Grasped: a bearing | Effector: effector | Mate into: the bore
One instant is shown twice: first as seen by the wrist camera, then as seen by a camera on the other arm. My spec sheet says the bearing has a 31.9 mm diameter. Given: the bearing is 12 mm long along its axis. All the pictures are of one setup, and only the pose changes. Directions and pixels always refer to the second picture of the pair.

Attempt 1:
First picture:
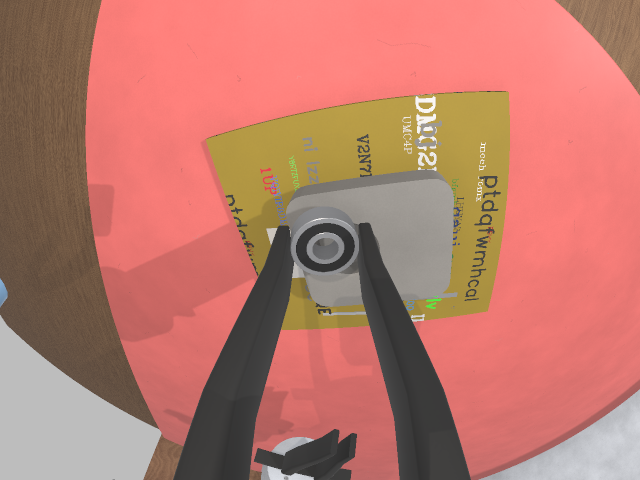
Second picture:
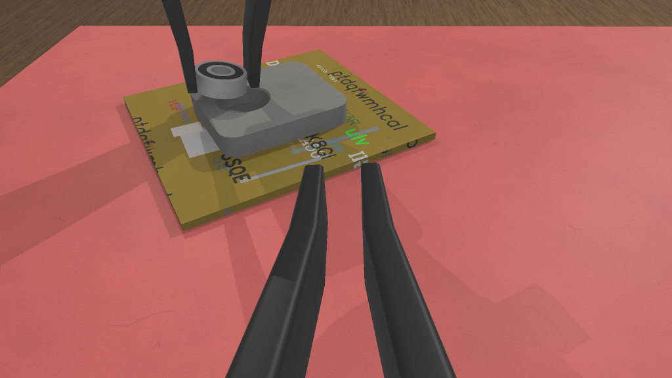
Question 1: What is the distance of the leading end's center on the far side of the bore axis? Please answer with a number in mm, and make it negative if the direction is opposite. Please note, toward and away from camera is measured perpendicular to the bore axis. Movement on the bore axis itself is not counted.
10.5
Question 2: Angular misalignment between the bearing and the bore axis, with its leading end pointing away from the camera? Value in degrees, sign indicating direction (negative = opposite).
-2
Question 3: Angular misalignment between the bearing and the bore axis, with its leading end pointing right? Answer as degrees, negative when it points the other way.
-11
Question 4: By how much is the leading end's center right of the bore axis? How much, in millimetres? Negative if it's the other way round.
-12.6
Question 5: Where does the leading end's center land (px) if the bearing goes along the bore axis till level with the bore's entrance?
(221,93)
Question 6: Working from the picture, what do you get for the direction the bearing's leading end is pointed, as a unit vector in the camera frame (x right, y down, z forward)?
[-0.17, 0.80, 0.57]

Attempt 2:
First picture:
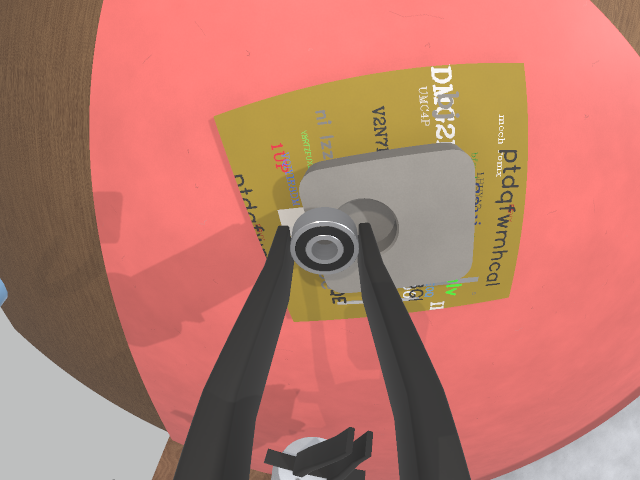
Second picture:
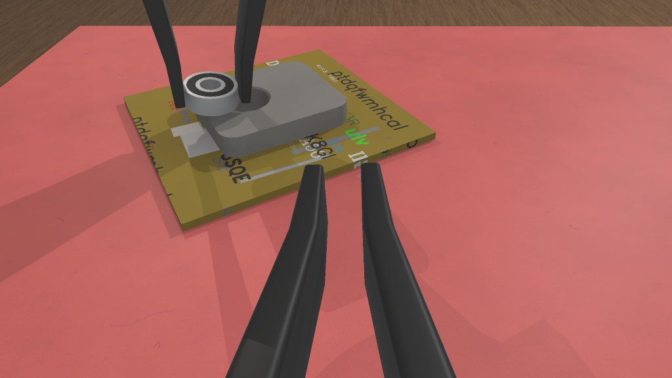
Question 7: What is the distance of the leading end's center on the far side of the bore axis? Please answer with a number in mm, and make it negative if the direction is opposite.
-3.0
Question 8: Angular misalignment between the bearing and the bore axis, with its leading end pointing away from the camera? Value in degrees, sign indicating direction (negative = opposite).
5
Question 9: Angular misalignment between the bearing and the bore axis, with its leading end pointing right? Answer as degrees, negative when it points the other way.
-7
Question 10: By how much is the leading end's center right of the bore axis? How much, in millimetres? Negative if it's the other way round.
-19.1
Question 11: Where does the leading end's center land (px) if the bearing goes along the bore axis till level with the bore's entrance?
(212,105)
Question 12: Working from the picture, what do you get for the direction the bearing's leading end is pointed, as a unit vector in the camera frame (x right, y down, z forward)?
[-0.12, 0.73, 0.67]
